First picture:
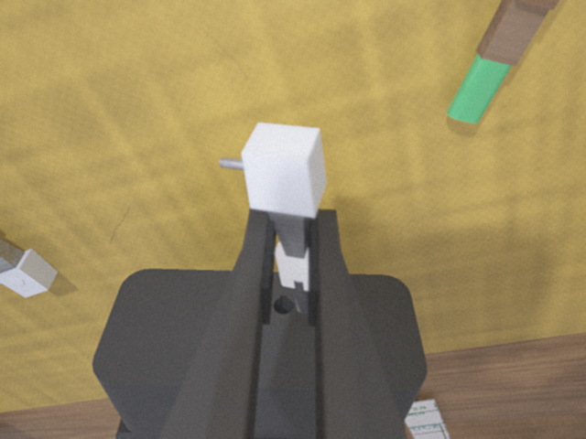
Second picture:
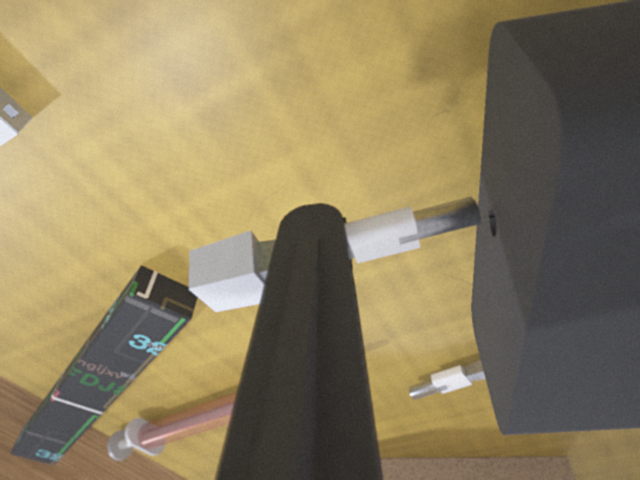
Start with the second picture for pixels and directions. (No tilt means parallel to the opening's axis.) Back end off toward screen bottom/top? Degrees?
Toward screen bottom, 8°
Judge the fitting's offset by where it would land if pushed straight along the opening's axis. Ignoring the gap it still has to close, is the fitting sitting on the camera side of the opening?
Yes
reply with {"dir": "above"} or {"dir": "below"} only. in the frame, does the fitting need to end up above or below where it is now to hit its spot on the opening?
{"dir": "below"}
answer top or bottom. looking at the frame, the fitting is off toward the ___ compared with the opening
top
